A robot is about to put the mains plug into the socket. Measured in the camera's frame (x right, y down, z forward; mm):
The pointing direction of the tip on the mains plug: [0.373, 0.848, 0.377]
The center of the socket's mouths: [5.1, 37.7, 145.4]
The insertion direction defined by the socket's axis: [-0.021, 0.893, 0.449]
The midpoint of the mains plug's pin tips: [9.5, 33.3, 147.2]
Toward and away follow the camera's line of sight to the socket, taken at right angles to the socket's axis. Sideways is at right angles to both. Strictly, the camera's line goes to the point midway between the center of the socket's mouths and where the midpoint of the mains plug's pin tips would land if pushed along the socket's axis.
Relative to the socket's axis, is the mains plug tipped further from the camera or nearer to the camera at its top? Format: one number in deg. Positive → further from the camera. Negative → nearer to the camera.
1

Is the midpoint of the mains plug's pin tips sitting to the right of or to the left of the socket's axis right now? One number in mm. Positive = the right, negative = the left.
4.1

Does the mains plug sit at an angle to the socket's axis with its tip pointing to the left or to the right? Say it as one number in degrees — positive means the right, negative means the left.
23

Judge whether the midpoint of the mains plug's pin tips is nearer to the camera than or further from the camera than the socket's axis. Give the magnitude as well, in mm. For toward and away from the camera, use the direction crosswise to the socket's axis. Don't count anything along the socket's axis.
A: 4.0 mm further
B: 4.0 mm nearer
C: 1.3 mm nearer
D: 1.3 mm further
A
